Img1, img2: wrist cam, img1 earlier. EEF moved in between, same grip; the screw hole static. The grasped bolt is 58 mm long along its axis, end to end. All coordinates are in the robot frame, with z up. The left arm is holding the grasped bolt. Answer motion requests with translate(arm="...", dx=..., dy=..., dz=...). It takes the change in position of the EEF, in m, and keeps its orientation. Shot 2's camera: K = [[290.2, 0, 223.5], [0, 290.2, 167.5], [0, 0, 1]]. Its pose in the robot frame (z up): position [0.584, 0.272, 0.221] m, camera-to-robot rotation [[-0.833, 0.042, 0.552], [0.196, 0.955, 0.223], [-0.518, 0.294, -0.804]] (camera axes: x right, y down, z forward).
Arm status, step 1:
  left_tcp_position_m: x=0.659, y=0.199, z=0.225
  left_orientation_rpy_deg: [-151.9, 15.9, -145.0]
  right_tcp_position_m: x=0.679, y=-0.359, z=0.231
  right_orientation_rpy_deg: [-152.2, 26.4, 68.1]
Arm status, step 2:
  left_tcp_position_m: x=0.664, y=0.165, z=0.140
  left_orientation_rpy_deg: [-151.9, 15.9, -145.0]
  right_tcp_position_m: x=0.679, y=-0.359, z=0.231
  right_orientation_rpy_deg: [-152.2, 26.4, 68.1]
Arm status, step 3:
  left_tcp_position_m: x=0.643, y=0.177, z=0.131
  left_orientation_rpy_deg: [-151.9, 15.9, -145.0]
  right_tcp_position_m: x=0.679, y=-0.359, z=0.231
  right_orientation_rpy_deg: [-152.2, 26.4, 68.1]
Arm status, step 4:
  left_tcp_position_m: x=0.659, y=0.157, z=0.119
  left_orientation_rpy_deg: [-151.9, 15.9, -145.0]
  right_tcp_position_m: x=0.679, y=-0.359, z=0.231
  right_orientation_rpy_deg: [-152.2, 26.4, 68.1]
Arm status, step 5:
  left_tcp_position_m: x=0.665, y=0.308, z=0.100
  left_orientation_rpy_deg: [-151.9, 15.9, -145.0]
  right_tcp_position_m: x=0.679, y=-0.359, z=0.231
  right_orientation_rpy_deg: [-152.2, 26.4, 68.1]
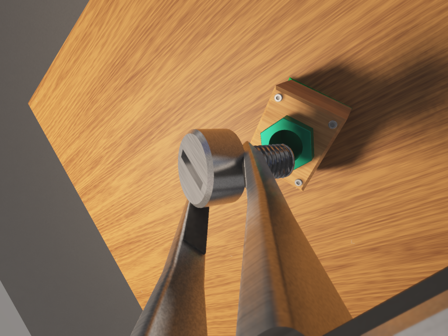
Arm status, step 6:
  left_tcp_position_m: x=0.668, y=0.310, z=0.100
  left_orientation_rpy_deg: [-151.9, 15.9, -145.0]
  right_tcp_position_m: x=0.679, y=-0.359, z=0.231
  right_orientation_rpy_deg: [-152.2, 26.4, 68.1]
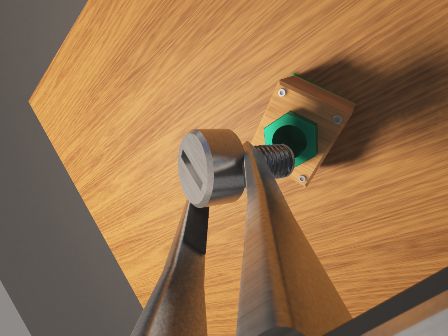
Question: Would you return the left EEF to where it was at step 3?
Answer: translate(arm="left", dx=-0.025, dy=-0.133, dz=0.031)
